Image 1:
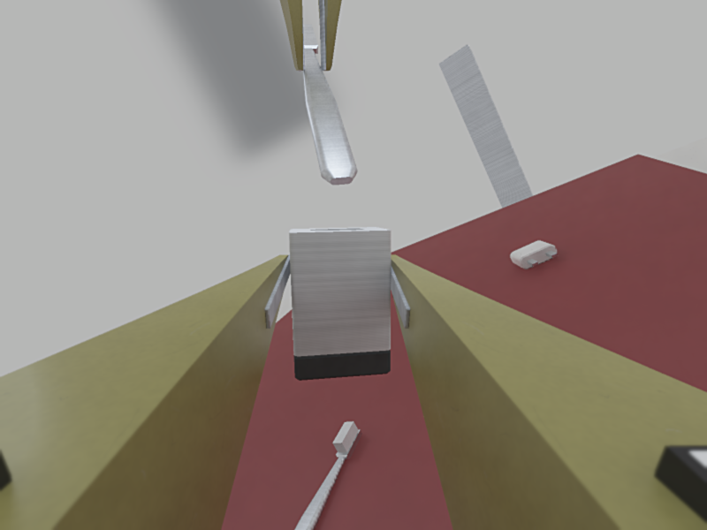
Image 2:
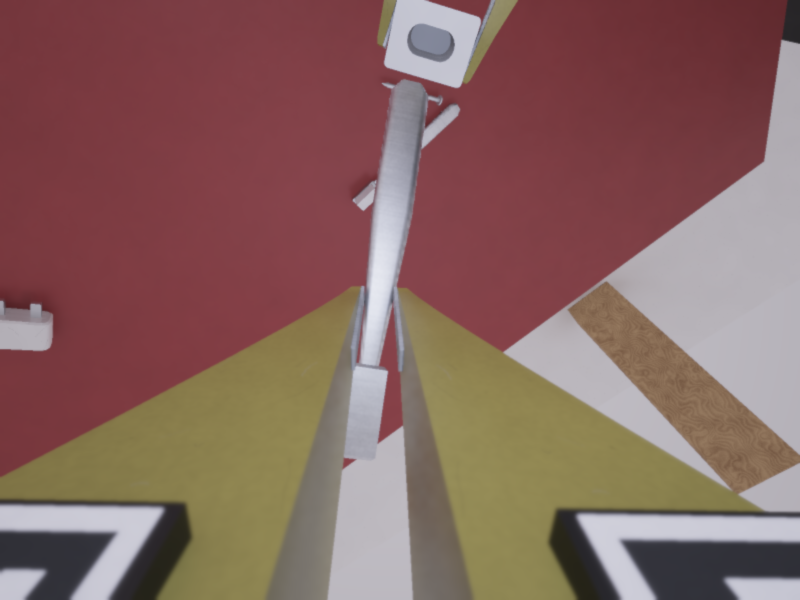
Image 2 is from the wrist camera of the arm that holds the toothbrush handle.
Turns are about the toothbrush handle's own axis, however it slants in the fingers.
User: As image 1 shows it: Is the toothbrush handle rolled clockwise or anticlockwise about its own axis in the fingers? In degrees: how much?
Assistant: 6.2° anticlockwise

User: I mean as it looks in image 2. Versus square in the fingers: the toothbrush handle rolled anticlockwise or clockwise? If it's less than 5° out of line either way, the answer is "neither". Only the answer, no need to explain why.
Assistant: clockwise

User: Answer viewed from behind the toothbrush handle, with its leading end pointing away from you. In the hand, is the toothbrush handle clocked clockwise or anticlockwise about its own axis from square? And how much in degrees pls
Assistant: 6.2° clockwise

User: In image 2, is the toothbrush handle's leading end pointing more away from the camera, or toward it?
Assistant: away
